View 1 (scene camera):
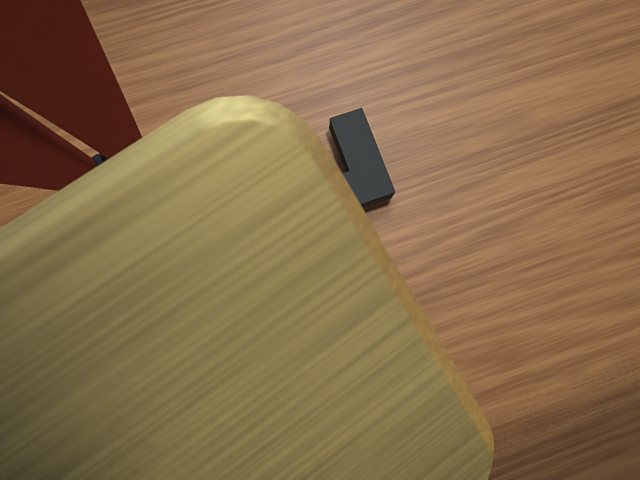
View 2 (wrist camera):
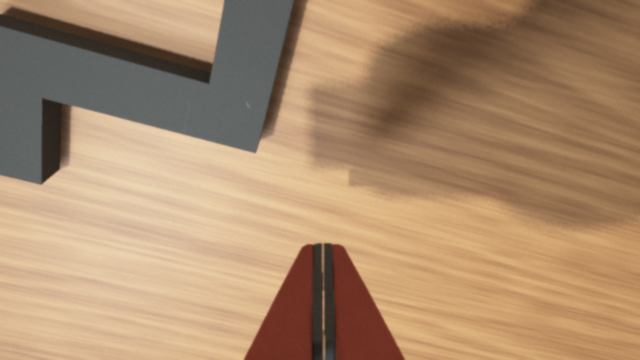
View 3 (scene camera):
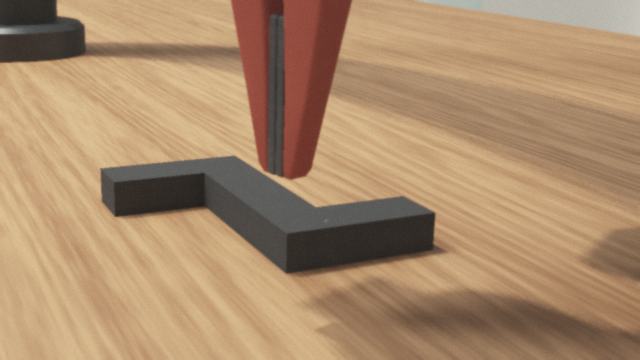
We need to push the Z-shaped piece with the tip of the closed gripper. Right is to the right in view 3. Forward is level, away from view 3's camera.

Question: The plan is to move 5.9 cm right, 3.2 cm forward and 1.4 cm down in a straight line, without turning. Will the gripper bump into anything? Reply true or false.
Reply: false
